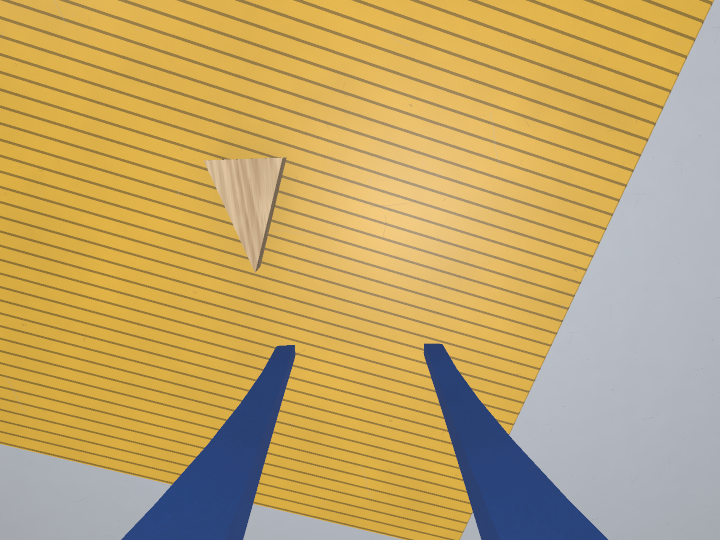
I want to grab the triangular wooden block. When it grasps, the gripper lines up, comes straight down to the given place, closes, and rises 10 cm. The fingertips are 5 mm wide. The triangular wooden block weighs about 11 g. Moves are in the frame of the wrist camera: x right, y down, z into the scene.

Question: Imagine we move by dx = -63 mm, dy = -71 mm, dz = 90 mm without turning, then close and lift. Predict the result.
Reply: It's held firmly, and lifts cleanly.

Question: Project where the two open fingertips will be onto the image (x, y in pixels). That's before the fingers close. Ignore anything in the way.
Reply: (209, 196) and (289, 195)

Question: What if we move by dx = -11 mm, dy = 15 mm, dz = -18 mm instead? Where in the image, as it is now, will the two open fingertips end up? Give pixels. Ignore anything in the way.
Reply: (251, 409) and (398, 407)

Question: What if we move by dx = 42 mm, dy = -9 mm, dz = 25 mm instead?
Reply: (404, 316) and (514, 314)

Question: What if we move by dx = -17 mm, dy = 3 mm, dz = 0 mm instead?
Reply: (247, 359) and (375, 358)

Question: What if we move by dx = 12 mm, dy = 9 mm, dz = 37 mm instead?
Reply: (335, 355) and (438, 353)

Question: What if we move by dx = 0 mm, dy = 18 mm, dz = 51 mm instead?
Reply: (311, 366) and (407, 364)

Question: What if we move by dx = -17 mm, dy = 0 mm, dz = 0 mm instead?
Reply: (246, 350) and (375, 348)

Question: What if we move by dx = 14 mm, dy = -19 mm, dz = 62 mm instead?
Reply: (341, 288) and (432, 287)

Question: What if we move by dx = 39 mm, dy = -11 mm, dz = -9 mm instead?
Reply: (406, 321) and (543, 319)
